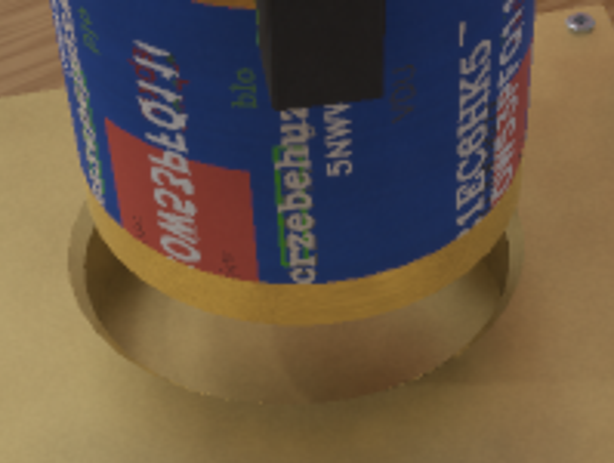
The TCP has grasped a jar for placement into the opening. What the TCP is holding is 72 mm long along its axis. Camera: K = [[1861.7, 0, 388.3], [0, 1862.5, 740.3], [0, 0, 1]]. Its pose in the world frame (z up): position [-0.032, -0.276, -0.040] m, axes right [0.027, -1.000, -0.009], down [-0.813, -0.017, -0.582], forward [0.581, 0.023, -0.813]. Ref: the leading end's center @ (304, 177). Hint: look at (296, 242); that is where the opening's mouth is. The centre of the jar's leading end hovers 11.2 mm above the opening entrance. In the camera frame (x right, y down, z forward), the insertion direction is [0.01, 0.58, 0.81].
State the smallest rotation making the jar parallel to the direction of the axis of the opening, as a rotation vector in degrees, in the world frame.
[0, 4, 0]
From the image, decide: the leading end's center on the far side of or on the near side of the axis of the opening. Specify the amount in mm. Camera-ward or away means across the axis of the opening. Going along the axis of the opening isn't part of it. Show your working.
Leading end at (304, 177), opening at (296, 242)
Gap along the axis ≈ 11.2 mm
Pushed straight in, it lands at (308, 243)
Its miss has a component of 1.4 px to the near side
Scale that way ≈ 4.72 px/mm
Offset = 1.4 / 4.72 = 0.3 mm
Final answer: 0.3 mm to the near side
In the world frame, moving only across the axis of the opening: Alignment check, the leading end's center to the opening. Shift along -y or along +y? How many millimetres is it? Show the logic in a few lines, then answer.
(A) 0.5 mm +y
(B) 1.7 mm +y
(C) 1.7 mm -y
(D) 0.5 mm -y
Move right ≈ -1.7 mm, along [0.09, -1.00, 0.00]
Move to the far side ≈ 0.3 mm, along [1.00, 0.09, 0.00]
y: -1.7 × -1.0 + 0.3 × 0.09 = 1.7 mm
Final answer: B
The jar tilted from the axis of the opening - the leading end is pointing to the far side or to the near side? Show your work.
If it were straight, the jar would be seen about 52° from end-on
It's seen about 49° from end-on
Its back end leans 52 - 49 = 3° to the near side, so its leading end points to the far side
Final answer: far side
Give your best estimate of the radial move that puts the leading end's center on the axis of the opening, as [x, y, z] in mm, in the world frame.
[0.1, 1.7, 0.0]
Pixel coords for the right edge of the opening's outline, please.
(509, 232)
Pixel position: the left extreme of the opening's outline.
(82, 253)
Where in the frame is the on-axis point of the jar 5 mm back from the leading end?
(303, 147)
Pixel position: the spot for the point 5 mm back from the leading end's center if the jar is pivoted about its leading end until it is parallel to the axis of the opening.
(303, 145)
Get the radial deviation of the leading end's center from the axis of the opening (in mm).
1.7
